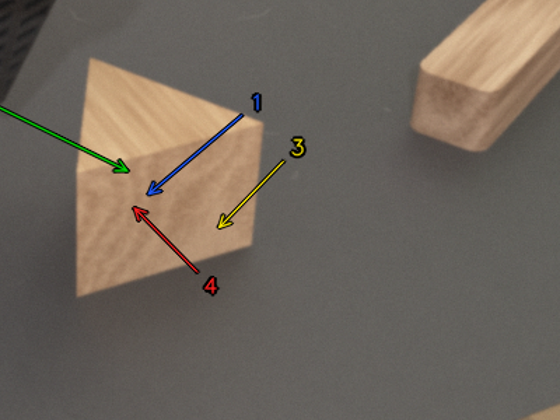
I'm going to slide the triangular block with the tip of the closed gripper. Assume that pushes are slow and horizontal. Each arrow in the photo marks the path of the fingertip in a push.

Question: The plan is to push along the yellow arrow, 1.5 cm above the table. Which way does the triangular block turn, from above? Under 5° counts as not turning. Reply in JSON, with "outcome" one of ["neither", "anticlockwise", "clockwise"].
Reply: {"outcome": "clockwise"}
